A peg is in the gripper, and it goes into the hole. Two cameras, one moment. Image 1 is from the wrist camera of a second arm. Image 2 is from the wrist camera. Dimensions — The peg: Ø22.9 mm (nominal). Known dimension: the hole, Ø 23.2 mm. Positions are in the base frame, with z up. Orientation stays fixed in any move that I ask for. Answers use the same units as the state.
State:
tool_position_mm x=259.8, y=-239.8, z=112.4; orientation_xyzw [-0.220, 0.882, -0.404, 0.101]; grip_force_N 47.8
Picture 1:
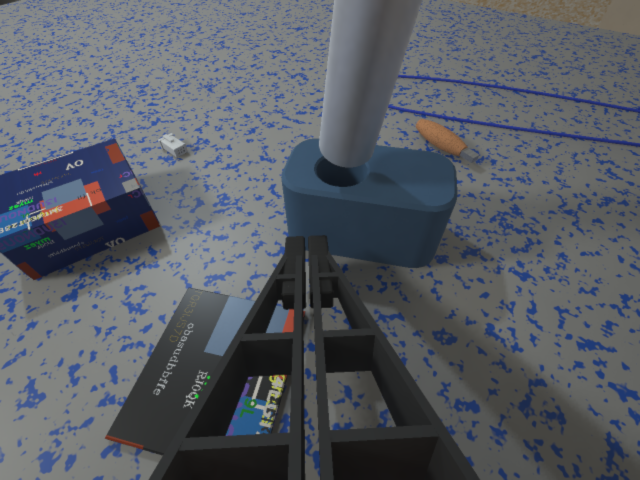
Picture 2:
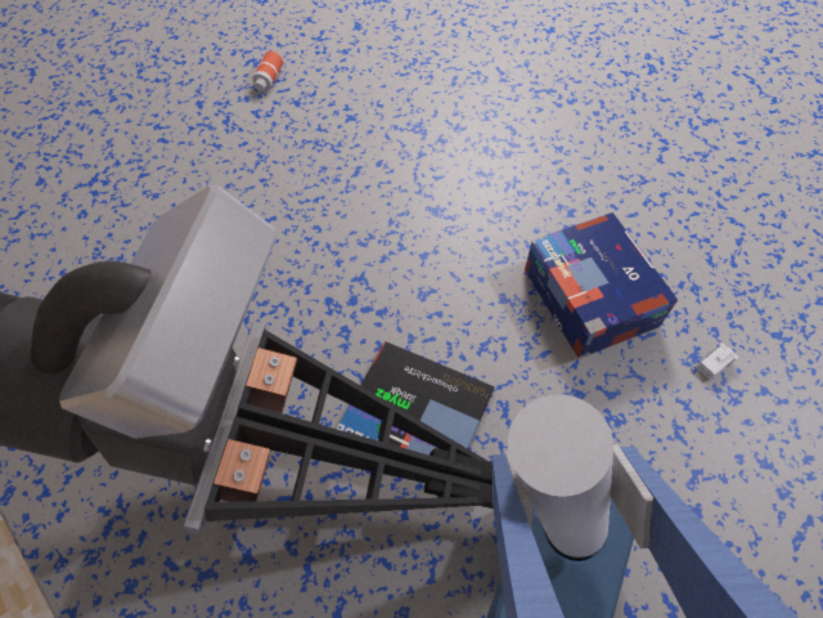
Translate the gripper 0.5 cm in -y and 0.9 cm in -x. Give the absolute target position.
x=250.8, y=-244.8, z=112.4
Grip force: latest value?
47.8 N
